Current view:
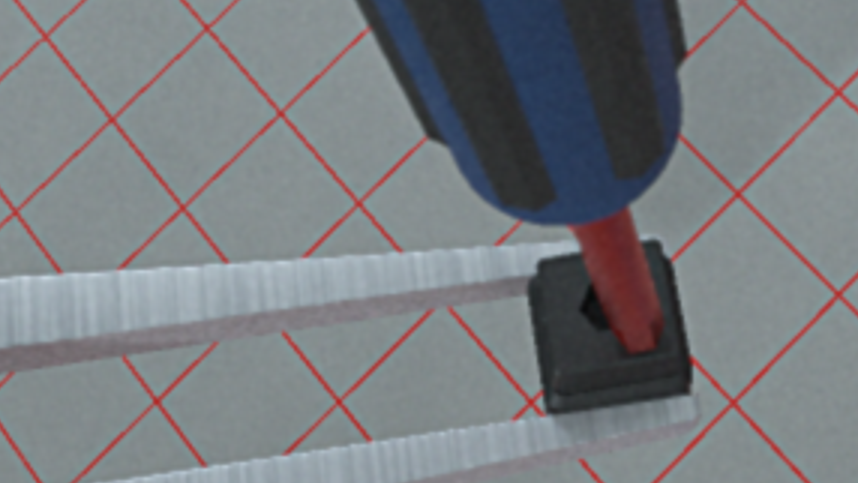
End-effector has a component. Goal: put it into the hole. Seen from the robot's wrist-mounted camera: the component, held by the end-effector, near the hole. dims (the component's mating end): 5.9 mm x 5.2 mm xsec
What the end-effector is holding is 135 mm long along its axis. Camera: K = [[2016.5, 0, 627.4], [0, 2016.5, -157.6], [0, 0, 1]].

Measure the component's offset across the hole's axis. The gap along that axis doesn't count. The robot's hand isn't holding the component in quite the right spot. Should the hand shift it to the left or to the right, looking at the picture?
It should shift it to the left.

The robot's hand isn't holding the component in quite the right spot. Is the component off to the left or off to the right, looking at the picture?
It's off to the right.

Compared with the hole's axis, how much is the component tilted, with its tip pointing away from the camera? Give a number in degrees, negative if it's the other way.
+1

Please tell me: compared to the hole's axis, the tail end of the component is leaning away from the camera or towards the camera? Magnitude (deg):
1° towards

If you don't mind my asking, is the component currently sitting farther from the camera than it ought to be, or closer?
closer

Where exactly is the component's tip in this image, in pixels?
[639, 329]

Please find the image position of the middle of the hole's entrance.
[607, 305]

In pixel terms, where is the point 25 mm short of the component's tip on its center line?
[616, 262]

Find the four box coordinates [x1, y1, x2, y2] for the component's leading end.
[614, 305, 664, 353]

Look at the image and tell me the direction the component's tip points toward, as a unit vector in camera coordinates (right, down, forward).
[0.10, 0.48, 0.87]

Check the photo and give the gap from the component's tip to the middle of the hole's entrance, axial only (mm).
0.4

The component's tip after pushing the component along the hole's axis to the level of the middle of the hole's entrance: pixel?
[639, 330]

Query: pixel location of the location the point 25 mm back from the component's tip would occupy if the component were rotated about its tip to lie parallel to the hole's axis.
[639, 258]
